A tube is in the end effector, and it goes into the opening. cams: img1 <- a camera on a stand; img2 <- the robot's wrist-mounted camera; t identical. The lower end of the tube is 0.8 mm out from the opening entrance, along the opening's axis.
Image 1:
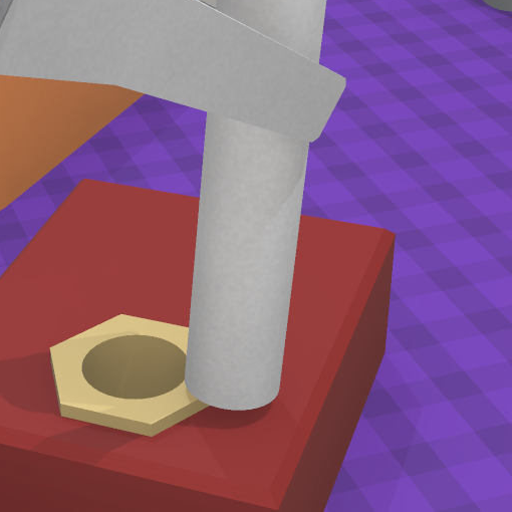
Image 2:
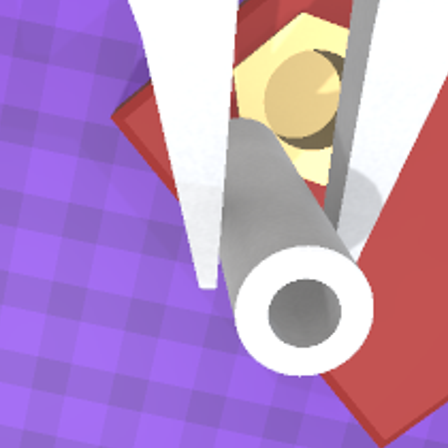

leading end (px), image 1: [231, 382]
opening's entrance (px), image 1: [135, 366]
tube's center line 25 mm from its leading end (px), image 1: [246, 238]
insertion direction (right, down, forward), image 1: [0.03, 0.86, 0.51]
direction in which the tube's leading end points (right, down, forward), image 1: [-0.04, 0.89, 0.46]
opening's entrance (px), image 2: [313, 100]
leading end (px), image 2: [239, 159]
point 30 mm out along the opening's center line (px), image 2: [341, 111]
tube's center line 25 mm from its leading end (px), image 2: [253, 192]
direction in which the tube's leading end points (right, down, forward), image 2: [0.05, -0.34, 0.94]
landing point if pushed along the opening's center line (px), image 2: [239, 159]
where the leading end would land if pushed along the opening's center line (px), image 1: [231, 387]

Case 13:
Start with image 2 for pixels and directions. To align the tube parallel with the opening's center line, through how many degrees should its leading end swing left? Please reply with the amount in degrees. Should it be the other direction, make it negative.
-1

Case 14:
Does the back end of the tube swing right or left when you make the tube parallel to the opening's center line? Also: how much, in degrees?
1° left

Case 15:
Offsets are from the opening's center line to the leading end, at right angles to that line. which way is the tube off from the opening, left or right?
left

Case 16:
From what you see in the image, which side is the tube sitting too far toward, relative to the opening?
The left

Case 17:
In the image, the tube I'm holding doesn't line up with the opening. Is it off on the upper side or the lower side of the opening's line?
lower

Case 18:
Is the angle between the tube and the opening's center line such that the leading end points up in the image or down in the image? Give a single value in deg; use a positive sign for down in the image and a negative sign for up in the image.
-5

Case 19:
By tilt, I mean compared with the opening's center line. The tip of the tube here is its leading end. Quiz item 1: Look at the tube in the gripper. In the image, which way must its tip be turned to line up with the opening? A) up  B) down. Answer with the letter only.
B
